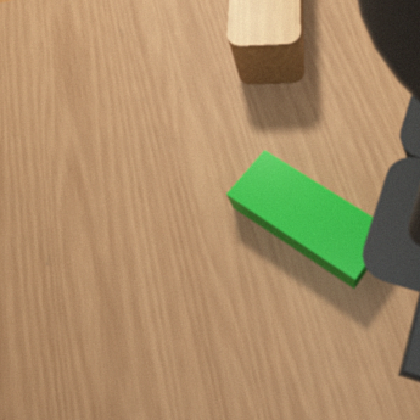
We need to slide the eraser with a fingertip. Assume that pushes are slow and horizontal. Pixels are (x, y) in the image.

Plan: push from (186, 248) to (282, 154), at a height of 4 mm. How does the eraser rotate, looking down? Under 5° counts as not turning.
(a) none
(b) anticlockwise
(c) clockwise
c
